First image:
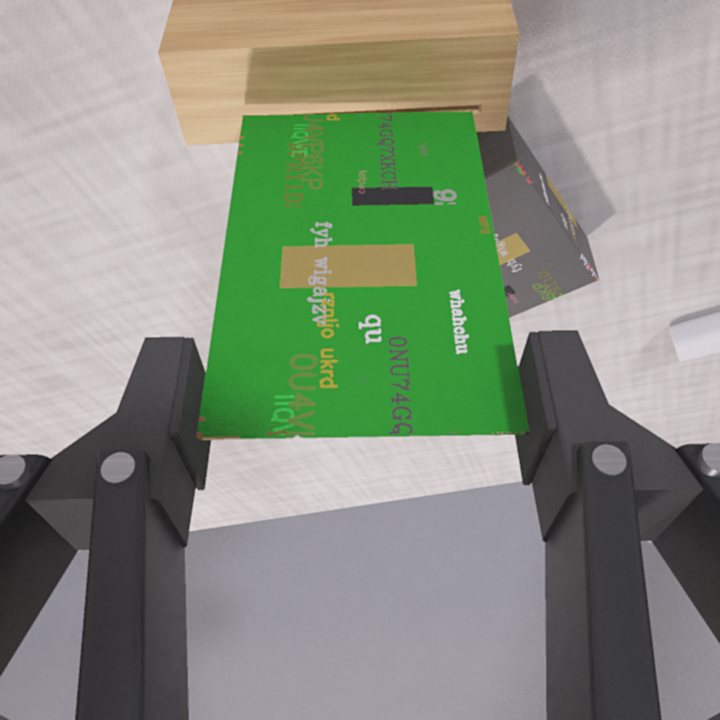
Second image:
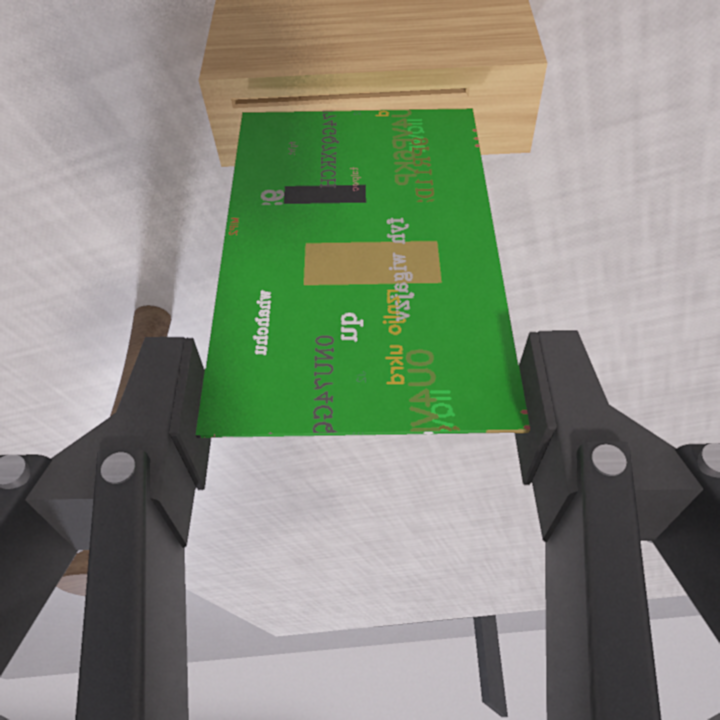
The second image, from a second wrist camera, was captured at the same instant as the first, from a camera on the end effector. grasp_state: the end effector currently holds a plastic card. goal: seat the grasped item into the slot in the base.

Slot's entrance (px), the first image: [364, 114]
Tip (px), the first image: [357, 114]
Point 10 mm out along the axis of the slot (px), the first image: [365, 141]
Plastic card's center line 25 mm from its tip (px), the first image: [358, 185]
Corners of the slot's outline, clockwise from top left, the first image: [255, 117], [474, 107], [474, 111], [256, 122]
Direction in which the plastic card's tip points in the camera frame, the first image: [-0.01, -0.82, 0.58]
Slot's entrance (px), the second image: [349, 97]
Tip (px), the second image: [357, 111]
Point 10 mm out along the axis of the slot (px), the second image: [350, 124]
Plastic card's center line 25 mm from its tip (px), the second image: [358, 182]
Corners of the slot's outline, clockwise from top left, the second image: [238, 100], [462, 89], [461, 94], [239, 105]
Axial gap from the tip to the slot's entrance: 2.5 mm
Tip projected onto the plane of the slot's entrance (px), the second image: [357, 104]
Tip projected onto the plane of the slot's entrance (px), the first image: [357, 107]

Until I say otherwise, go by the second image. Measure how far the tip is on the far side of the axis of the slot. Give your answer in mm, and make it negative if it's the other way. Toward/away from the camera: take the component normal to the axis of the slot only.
1.9

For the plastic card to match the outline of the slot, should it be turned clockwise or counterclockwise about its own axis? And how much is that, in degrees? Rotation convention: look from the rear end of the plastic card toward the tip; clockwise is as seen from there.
2° counterclockwise

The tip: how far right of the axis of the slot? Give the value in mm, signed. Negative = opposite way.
1.8

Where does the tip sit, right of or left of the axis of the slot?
Right
